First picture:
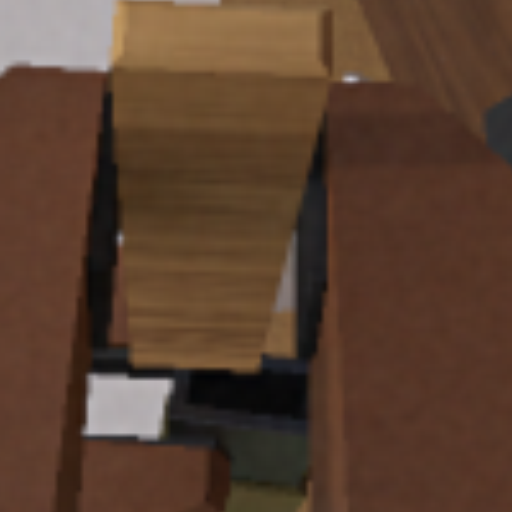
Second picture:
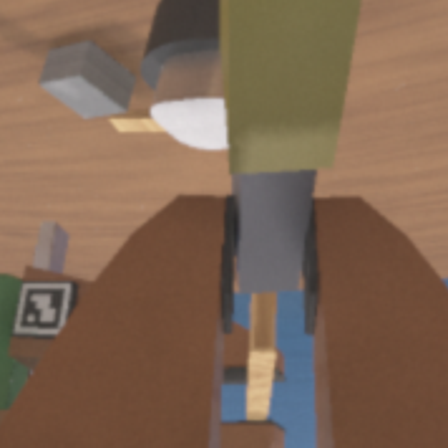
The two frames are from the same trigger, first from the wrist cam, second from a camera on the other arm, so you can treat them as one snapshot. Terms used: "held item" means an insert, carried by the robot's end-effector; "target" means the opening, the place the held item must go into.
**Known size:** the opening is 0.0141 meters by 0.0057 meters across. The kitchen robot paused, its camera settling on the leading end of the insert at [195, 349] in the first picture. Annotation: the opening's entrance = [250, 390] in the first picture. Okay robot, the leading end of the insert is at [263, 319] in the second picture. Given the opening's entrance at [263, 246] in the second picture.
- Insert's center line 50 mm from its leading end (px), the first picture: [207, 215]
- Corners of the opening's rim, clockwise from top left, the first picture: [192, 359], [314, 375], [308, 420], [185, 404]
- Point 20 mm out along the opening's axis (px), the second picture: [260, 290]
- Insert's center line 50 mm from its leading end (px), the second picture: [257, 390]
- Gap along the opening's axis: 18.6 mm
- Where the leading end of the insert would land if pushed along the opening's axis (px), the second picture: [266, 280]
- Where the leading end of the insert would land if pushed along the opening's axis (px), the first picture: [192, 382]

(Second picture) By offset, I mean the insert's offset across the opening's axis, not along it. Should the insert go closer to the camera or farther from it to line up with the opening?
Farther

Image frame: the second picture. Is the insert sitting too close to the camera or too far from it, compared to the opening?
Too close

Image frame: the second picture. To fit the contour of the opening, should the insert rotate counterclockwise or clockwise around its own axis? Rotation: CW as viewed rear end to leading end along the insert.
Clockwise

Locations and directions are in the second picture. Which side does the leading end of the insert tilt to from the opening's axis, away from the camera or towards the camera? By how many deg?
0 degrees

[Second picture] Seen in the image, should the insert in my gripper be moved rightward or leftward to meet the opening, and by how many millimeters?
Leftward, 1.0 mm

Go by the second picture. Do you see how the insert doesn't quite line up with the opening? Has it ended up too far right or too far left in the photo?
It's ended up too far right.

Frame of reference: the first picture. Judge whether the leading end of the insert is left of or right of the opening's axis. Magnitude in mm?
Left, 6.6 mm

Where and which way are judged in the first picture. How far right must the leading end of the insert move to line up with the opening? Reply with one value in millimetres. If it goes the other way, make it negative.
6.6
